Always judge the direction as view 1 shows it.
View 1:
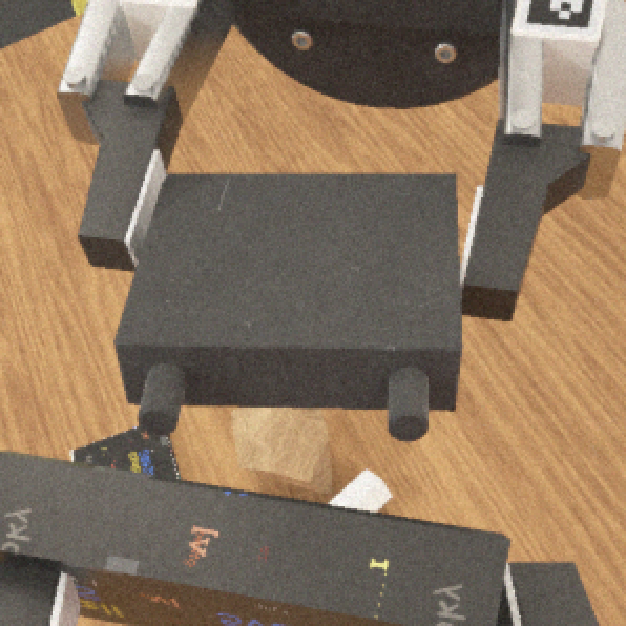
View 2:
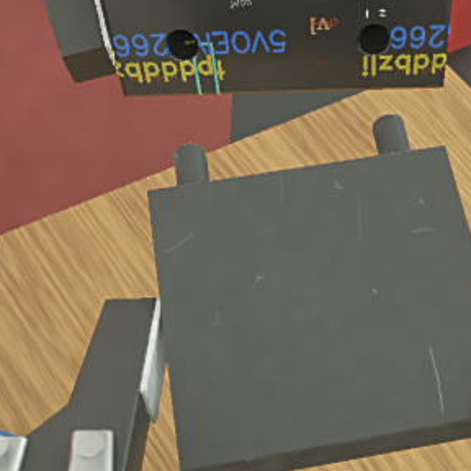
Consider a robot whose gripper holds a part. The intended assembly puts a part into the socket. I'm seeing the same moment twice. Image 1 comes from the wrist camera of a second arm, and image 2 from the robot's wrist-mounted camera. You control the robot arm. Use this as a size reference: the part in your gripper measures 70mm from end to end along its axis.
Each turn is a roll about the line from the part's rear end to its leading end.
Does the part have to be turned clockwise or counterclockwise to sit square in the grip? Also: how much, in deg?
Clockwise, 1.5°
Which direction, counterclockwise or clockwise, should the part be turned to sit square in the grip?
Clockwise
